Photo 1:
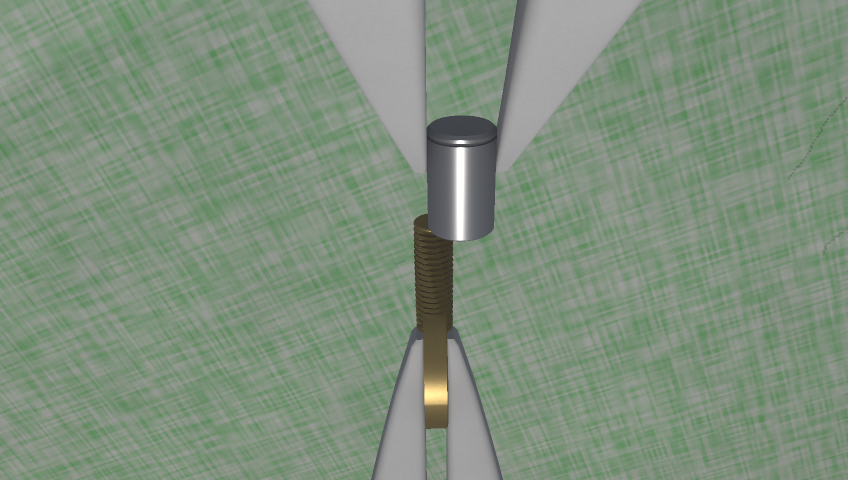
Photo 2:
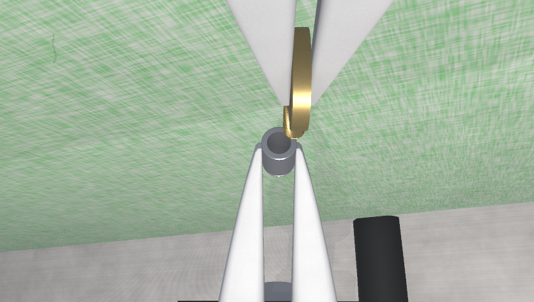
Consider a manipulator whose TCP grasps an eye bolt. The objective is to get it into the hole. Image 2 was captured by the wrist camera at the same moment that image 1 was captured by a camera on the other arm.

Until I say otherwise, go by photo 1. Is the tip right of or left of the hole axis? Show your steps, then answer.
Tip at [433, 221], hole at [461, 226]
Gap along the axis ≈ 1.2 mm
Pushed straight in, it lands at [433, 216]
Its miss has a component of 27.9 px left
Scale that way ≈ 4.15 px/mm
Offset = 27.9 / 4.15 = 6.7 mm
Answer: left
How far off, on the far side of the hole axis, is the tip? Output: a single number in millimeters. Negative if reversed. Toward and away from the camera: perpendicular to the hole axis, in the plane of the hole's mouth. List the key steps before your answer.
Photo 1: tip at [433, 221], hole at [461, 226]
Photo 2: tip at [293, 129], hole at [279, 142]
Let g be the gap along the axis, d the offset away from photo 1's camera, and s the offset to the right in photo 1
s ≈ -6.7 mm
In photo 1 it looks -1.4 mm out along the axis: 0.89 g - 0.45 d - 0.01 s = -1.4
In photo 2 it looks 6.0 mm out along the axis: 0.38 g + 0.93 d - 0.06 s = 6.0
Solving: g = 1.2 mm, d = 5.5 mm
Answer: 5.5
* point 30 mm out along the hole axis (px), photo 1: [460, 331]
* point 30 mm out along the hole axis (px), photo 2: [279, 112]
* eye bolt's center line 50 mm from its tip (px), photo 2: [299, 69]
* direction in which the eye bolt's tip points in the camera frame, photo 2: [0.01, 0.36, 0.93]
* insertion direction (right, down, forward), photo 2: [0.01, 0.36, 0.93]
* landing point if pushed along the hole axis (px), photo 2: [293, 130]
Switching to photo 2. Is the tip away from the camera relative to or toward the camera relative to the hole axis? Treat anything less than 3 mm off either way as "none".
away
